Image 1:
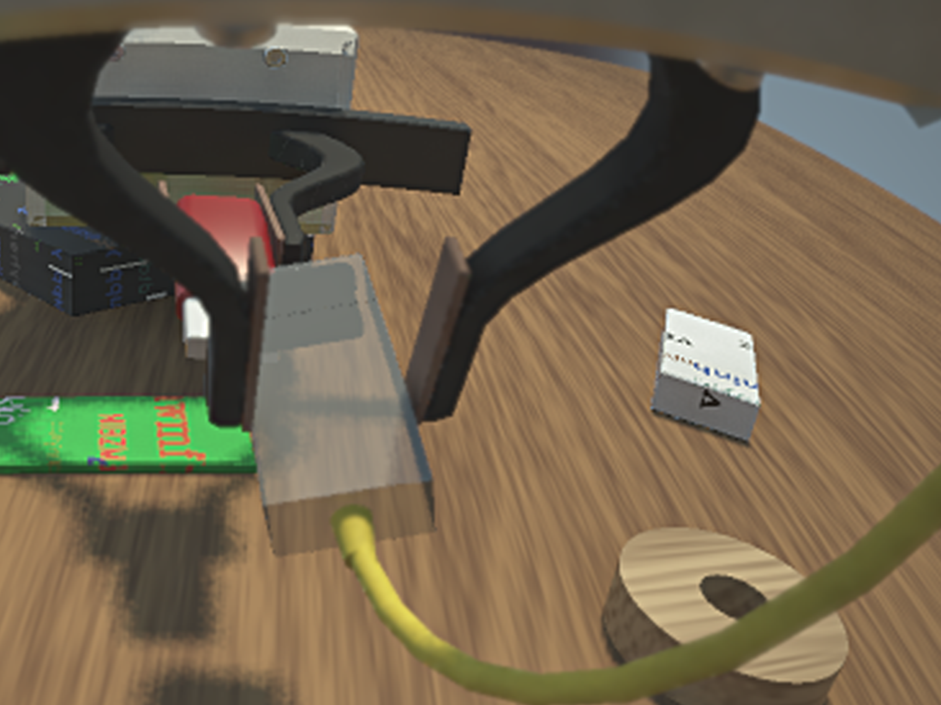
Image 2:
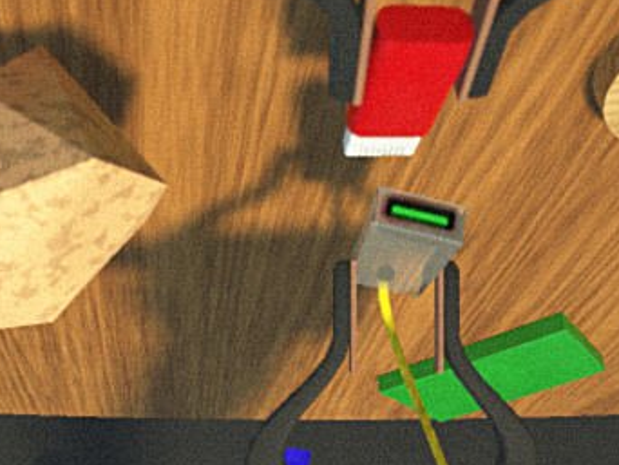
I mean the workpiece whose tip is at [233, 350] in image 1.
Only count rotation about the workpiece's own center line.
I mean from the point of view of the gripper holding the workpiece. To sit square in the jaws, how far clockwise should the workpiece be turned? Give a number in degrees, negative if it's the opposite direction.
0
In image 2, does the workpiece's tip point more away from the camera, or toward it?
away
